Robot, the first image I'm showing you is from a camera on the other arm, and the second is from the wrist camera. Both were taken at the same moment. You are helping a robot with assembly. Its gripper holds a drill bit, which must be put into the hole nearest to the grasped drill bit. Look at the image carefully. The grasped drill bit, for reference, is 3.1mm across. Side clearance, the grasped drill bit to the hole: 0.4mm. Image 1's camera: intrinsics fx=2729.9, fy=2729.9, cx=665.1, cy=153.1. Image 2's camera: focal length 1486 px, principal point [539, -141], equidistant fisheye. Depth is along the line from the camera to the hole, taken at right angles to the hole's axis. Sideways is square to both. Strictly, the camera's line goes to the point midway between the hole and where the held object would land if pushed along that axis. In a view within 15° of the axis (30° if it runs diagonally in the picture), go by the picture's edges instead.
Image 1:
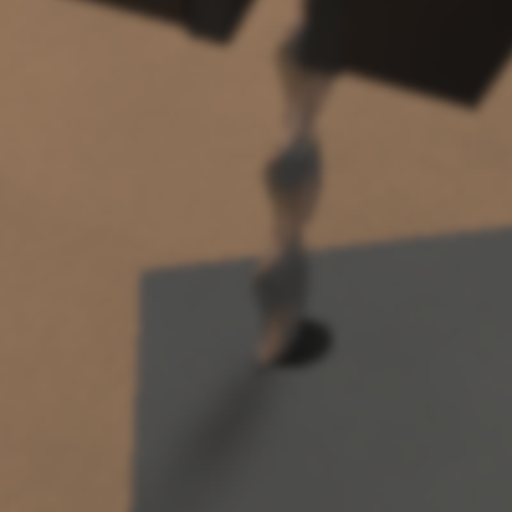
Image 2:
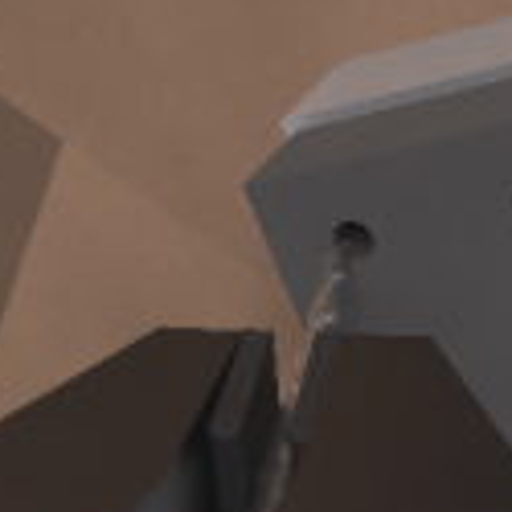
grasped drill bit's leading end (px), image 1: [272, 354]
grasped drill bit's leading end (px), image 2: [343, 254]
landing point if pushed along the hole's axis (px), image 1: [272, 359]
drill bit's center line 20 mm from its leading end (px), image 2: [313, 365]
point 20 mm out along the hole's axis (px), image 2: [269, 349]
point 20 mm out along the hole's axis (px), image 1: [239, 51]

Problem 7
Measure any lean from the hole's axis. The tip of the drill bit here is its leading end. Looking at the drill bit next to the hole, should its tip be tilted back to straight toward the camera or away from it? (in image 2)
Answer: Its tip should be tilted back toward the camera.

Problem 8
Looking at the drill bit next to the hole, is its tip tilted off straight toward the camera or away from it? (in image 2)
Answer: Its tip is tilted off away from the camera.
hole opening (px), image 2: [353, 240]
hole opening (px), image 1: [297, 343]
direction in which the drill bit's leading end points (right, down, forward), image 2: [0.00, -0.19, 0.98]
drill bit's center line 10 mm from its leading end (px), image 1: [287, 220]
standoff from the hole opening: 0.3 mm
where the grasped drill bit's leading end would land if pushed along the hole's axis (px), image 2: [345, 253]

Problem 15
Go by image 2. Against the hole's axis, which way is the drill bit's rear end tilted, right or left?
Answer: right

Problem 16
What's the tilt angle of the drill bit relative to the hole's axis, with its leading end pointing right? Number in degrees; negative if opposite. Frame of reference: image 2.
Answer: -9.9
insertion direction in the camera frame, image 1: [0.05, 0.76, 0.64]
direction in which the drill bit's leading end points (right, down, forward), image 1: [-0.17, 0.74, 0.65]

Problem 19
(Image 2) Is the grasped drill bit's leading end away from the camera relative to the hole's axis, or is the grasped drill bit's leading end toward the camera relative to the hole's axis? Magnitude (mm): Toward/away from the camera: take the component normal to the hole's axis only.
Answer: 1.7 mm away

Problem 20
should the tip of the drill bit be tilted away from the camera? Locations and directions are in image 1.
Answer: no

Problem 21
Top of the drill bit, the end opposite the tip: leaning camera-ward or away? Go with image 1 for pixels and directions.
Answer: Camera-ward

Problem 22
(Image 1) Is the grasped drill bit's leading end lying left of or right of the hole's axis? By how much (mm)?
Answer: 1.4 mm left

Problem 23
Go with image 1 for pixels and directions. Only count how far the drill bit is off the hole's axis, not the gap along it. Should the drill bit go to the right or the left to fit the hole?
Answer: It should go to the right.
